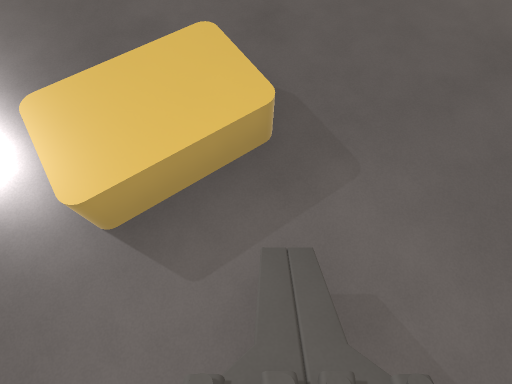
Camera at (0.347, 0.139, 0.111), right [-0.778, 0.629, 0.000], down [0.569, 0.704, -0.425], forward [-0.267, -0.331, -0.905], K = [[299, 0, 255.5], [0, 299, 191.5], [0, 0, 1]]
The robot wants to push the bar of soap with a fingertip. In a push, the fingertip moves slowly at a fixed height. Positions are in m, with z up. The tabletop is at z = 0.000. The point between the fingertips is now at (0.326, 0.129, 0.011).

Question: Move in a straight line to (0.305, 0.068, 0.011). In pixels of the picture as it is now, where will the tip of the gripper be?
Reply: (228, 117)

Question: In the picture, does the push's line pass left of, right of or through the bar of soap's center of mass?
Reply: Right of it

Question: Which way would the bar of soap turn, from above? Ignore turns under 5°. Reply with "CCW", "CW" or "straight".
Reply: CCW
